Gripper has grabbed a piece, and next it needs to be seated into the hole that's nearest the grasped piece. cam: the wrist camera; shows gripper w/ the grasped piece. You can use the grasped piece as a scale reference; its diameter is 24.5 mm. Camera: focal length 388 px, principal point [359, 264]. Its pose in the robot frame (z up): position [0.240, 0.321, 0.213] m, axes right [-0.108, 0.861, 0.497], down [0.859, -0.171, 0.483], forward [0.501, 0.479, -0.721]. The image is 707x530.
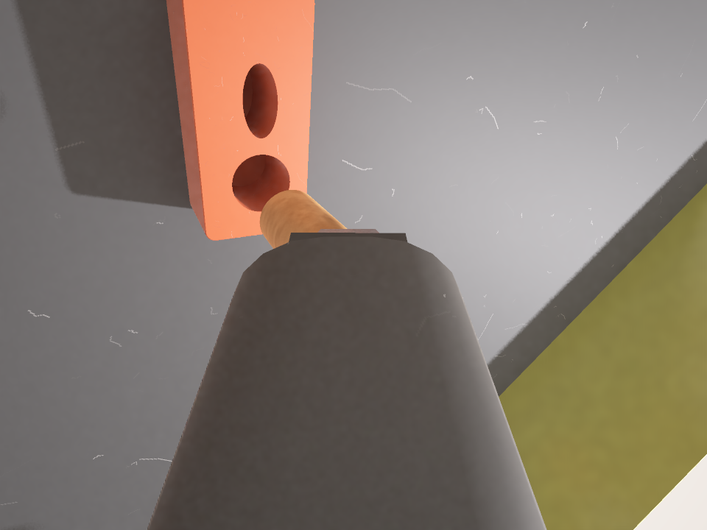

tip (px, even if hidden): [287, 216]
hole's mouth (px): [262, 184]
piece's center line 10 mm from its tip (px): [297, 227]
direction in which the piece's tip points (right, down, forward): [-0.50, -0.48, 0.72]
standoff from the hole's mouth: 36.4 mm
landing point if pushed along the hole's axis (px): [259, 186]
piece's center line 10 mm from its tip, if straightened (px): [297, 227]
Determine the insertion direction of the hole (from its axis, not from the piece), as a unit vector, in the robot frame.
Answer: [0.00, 0.00, -1.00]
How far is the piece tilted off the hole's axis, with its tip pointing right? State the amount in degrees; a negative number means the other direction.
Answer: 0
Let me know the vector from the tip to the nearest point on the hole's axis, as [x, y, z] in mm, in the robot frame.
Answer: [-1.1, 1.2, 0.0]
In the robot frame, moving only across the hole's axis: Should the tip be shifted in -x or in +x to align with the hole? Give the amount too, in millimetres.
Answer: -x, 1.1 mm
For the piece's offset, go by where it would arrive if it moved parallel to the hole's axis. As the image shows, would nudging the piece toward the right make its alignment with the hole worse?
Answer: No
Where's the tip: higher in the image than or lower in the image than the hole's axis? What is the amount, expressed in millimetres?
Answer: lower, 1.0 mm
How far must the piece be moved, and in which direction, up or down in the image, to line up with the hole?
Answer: 1.0 mm up
